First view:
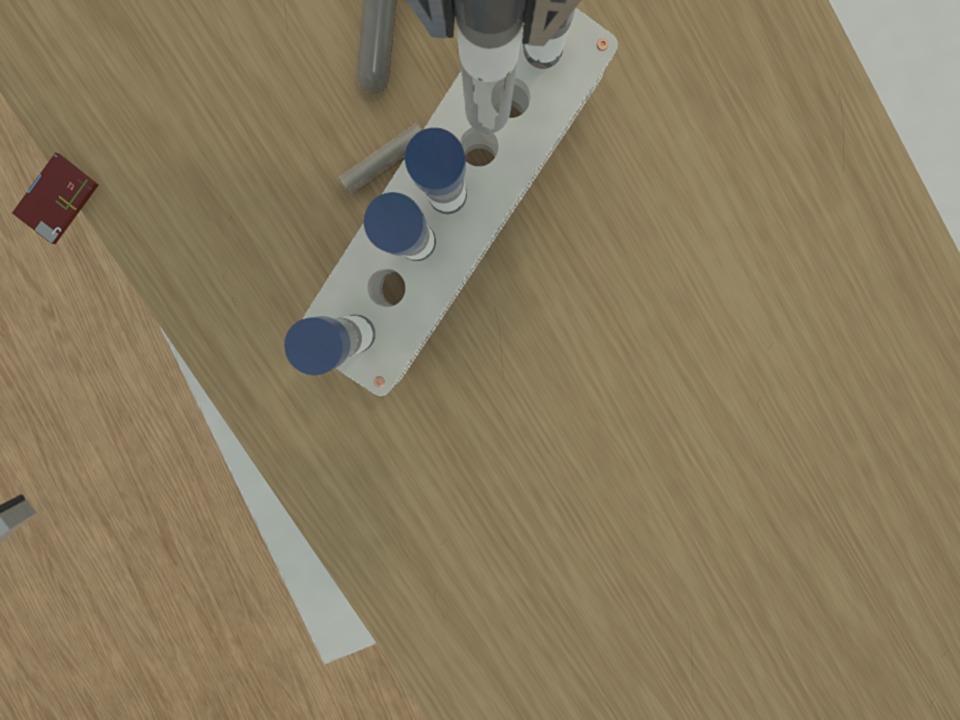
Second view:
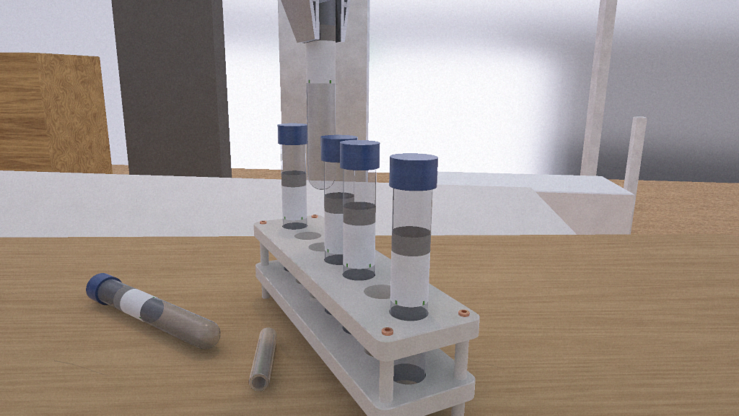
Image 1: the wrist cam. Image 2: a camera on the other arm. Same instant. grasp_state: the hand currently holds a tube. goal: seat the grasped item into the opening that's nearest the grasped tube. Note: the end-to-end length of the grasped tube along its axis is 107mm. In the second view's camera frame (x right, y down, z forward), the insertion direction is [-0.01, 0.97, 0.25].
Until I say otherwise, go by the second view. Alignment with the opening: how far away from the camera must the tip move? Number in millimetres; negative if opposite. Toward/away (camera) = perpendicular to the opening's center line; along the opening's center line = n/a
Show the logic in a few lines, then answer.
The second view: tip at (321, 189), opening at (322, 246)
The first view: tip at (487, 116), opening at (478, 146)
Let g be the gap along the axis, d the offset away from the second view's camera, and s the offset to the right in the second view
s ≈ -0.1 mm
In the second view it looks 29.4 mm out along the axis: 0.95 g + 0.32 d = 29.4
In the first view it looks 3.2 mm across the axis (right is positive): 0.85 d + 0.53 s = 3.2
Solving: g = 29.7 mm, d = 3.8 mm
=> -3.8
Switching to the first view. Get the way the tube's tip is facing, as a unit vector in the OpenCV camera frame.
[-0.01, -0.12, 0.99]
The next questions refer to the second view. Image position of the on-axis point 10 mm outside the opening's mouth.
(322, 228)
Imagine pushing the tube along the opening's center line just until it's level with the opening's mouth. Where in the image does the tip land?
(322, 244)
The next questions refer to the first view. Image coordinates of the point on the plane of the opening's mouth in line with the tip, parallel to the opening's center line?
(487, 140)
